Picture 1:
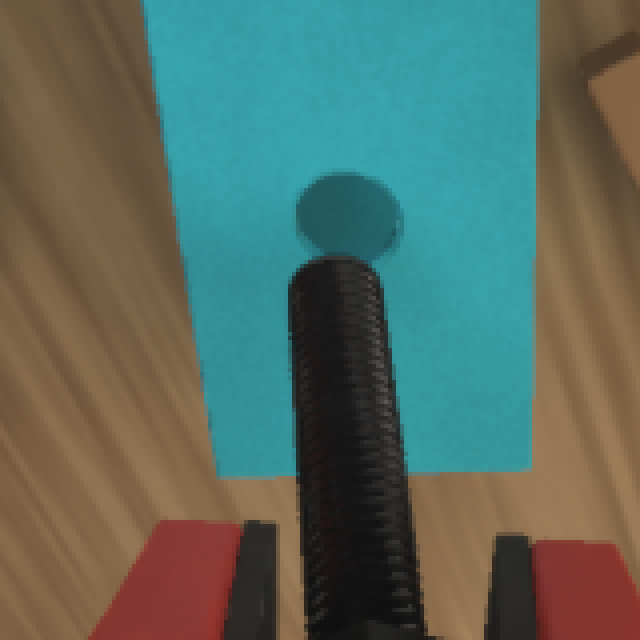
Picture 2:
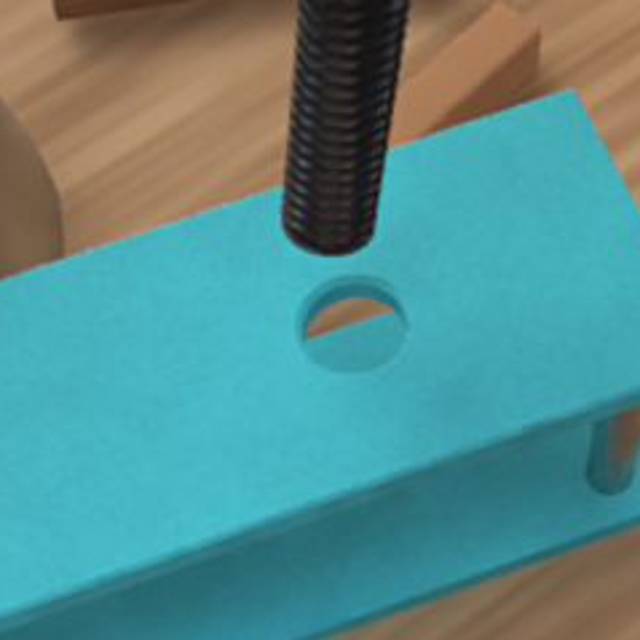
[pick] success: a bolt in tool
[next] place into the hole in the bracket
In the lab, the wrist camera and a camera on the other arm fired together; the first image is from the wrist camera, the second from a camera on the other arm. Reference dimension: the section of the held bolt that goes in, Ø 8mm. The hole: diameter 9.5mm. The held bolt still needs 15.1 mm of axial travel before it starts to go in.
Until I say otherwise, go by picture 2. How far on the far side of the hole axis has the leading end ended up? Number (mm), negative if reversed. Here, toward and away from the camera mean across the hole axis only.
-0.3

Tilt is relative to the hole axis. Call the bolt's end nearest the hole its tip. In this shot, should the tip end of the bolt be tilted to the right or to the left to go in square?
It should be tilted to the right.

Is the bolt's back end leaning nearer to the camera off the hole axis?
no

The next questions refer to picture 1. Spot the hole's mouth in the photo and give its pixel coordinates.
(345, 225)

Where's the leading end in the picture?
(334, 289)

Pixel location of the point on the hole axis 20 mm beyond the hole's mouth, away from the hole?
(330, 336)

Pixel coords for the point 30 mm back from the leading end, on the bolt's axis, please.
(361, 580)

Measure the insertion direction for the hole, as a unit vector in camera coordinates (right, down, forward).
[0.07, -0.59, 0.80]

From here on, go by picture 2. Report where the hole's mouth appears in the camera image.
(354, 324)

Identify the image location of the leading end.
(327, 225)

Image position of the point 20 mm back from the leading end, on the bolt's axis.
(353, 11)

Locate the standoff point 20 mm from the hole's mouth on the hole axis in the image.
(342, 180)

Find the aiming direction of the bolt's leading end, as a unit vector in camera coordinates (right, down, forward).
[-0.10, 0.53, 0.84]

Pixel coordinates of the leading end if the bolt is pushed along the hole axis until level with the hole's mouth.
(338, 328)

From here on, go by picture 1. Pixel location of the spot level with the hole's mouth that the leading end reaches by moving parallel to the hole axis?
(345, 209)

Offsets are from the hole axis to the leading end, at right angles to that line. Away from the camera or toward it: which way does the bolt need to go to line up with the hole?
away

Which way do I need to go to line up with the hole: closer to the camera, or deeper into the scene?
Deeper into the scene.
